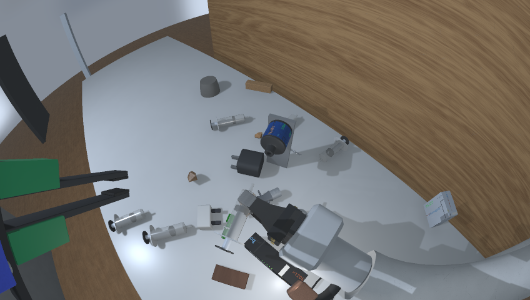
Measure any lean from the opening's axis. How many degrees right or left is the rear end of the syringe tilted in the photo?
2° right.
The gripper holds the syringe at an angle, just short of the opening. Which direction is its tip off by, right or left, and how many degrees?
Left, 2 degrees
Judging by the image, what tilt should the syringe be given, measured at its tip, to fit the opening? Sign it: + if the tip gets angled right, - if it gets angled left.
2°
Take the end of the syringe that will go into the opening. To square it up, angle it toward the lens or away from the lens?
Away from the lens
